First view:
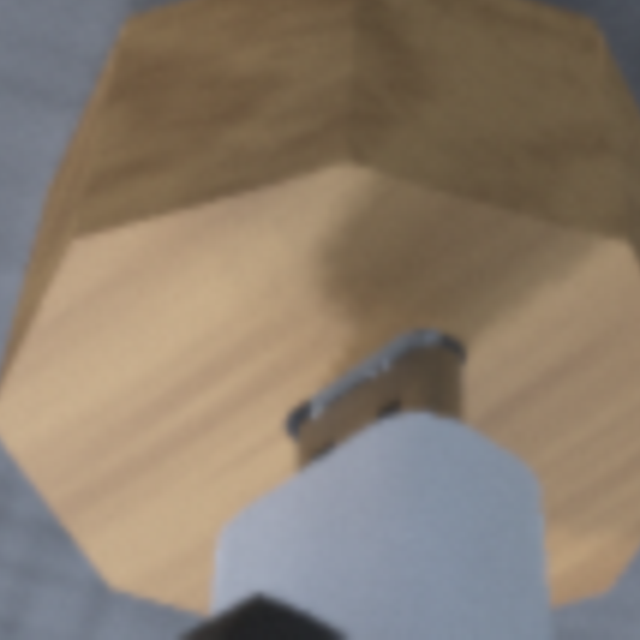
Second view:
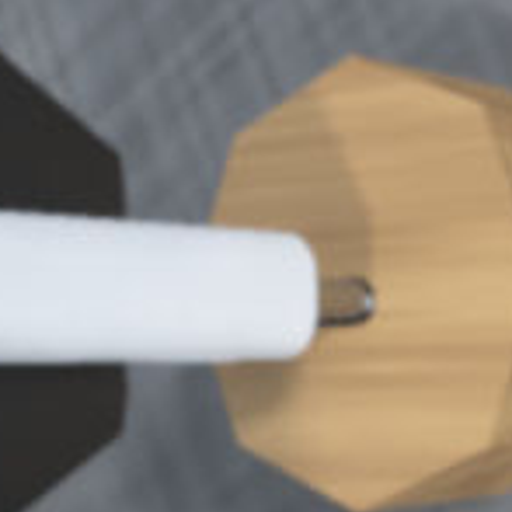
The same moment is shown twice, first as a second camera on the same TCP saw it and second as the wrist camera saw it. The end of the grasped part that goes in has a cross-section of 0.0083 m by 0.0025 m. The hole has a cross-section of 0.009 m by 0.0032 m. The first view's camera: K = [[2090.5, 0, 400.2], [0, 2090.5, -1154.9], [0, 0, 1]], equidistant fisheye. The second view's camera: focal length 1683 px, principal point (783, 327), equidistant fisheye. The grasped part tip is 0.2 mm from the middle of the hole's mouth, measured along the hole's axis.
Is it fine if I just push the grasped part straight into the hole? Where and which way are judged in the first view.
Yes. It's lined up and straight, so slide it straight in.
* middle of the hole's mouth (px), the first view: (374, 392)
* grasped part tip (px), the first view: (379, 397)
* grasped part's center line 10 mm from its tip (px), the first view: (376, 564)
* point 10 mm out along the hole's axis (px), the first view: (370, 560)
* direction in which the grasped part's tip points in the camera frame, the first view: [0.00, 0.00, 1.00]
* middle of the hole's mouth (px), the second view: (323, 303)
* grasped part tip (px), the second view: (321, 300)
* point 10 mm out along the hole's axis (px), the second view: (219, 300)
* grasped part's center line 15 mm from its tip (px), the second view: (158, 295)
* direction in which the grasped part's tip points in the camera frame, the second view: [0.43, 0.01, 0.90]
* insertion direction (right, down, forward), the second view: [0.43, 0.00, 0.90]
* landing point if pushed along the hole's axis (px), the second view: (323, 300)
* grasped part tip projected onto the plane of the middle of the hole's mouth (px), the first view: (379, 394)
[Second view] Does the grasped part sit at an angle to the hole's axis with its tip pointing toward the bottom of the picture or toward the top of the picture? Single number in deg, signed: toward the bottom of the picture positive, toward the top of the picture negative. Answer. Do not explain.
0
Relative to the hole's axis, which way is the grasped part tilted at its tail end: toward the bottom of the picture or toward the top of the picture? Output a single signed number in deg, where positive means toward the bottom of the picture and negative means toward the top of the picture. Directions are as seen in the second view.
0
